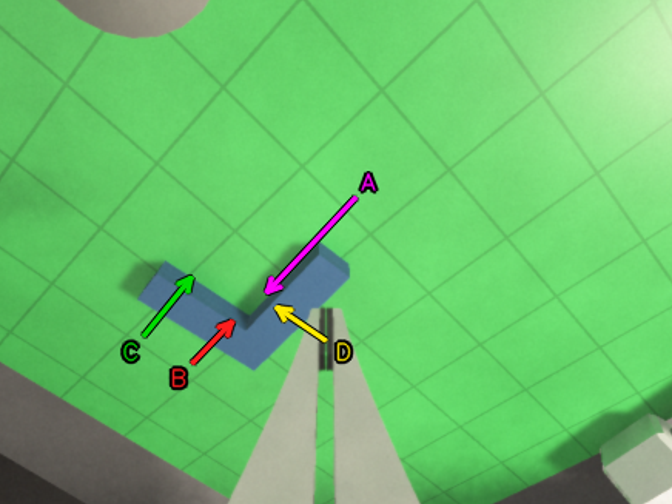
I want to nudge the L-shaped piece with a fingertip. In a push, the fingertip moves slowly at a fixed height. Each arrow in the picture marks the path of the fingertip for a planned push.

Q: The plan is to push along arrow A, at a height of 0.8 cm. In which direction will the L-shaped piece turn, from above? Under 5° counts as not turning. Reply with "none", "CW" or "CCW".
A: none
